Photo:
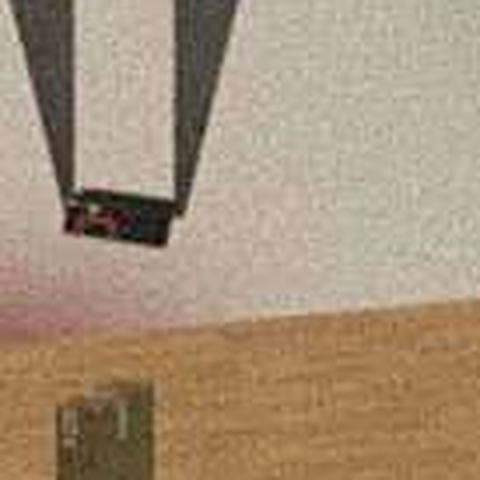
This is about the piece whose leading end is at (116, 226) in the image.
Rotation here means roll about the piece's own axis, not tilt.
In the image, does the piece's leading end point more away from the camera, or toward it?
Toward
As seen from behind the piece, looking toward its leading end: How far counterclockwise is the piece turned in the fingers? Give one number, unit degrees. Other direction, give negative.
8
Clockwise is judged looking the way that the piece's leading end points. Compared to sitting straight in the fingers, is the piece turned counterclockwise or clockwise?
Counterclockwise
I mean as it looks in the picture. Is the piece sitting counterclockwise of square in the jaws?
No
